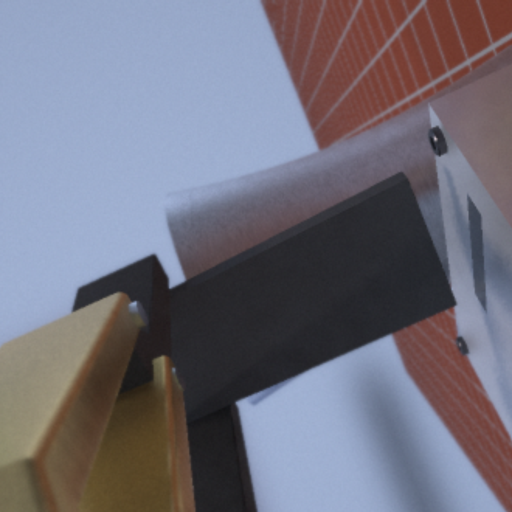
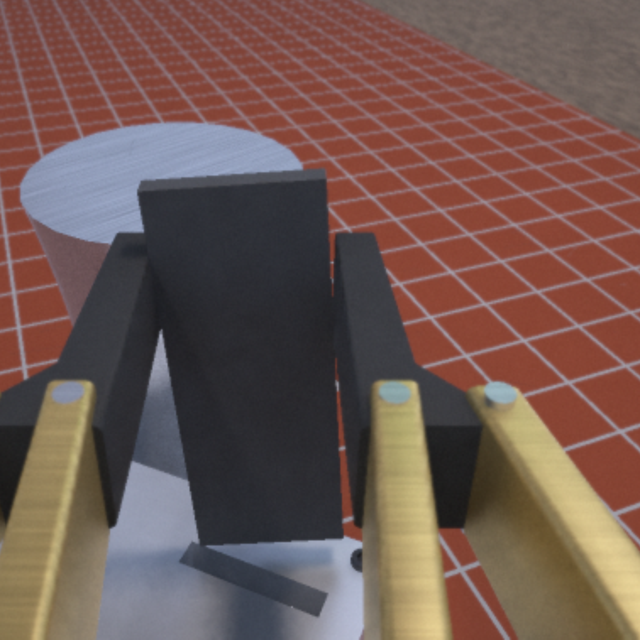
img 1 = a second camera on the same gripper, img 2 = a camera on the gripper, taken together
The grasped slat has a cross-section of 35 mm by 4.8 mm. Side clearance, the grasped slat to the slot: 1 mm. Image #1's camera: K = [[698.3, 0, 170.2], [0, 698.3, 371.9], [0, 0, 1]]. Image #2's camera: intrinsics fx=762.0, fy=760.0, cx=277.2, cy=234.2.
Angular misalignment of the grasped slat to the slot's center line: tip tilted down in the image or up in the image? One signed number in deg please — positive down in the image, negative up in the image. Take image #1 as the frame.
-2.6

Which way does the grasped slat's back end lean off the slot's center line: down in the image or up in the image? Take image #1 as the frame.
down

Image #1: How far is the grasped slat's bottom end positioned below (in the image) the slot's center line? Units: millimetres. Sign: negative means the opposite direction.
-8

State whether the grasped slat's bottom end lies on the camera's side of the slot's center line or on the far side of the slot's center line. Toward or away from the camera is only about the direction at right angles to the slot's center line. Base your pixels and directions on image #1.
far side

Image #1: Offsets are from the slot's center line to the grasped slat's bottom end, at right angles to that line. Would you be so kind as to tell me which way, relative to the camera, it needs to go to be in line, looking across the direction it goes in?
Toward the camera

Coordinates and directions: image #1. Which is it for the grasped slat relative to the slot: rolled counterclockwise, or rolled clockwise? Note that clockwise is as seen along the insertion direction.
counterclockwise

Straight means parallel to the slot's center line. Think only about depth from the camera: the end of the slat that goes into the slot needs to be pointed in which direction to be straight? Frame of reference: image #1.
Away from the camera

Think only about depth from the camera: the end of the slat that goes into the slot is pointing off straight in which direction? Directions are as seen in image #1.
Toward the camera
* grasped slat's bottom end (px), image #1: (431, 240)
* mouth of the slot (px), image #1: (477, 258)
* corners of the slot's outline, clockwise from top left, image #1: (466, 192), (481, 215), (487, 314), (474, 293)
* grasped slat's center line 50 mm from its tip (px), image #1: (233, 334)
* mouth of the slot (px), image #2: (252, 577)
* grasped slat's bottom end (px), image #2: (271, 535)
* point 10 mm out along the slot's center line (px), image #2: (251, 550)
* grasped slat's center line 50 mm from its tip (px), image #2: (253, 374)
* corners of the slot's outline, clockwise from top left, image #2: (191, 541), (328, 593), (318, 617), (178, 562)
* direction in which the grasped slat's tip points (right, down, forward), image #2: [0.07, 0.88, 0.47]
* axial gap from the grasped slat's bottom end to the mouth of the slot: 7 mm
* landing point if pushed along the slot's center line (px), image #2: (271, 553)
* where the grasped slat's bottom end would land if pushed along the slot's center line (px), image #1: (461, 228)

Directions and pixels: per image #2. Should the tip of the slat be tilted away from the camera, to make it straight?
Yes
